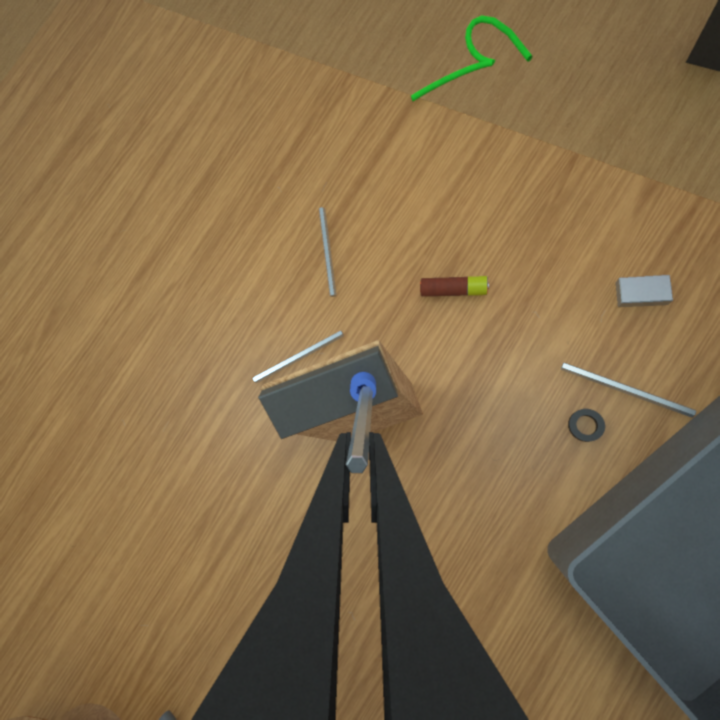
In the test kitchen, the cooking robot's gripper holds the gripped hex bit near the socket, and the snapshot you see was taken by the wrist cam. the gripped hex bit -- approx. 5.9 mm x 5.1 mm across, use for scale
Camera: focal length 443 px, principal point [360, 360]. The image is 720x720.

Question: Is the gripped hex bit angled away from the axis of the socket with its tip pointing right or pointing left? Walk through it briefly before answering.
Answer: Tip at [366, 391]
50 mm back along its center line: [362, 426]
If it were straight, that would be at [365, 451]
The difference has a component of 4.1 px left
At about 2.86 px/mm, that's 4.1 / 2.86 = 1.4 mm
Its back end leans asin(1.4 / 50) = 2° that way, so its tip points right
So: Right
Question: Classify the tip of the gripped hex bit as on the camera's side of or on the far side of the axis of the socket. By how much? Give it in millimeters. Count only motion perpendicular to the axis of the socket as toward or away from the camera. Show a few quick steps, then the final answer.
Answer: Tip at [366, 391], socket at [363, 390]
Gap along the axis ≈ 2.0 mm
Pushed straight in, it lands at [366, 389]
Its miss has a component of 0.9 px towards the camera
Scale that way ≈ 1.97 px/mm
Offset = 0.9 / 1.97 = 0.5 mm
So: 0.5 mm to the camera's side
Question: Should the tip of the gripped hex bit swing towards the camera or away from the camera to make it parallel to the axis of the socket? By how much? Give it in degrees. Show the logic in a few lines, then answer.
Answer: If it were straight, the gripped hex bit would be seen about 25° from end-on
It's seen about 14° from end-on
Its back end leans 25 - 14 = 11° towards the camera, so its tip points away from the camera
So: 11 degrees towards
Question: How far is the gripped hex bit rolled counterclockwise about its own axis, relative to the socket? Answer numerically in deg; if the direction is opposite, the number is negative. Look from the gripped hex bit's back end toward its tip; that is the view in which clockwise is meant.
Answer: -23
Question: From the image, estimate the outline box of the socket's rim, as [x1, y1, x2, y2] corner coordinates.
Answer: [356, 384, 369, 396]
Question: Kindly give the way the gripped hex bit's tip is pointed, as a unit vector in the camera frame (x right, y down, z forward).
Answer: [0.05, -0.17, 0.98]
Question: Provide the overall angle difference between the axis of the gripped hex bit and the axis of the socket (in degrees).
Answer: 11
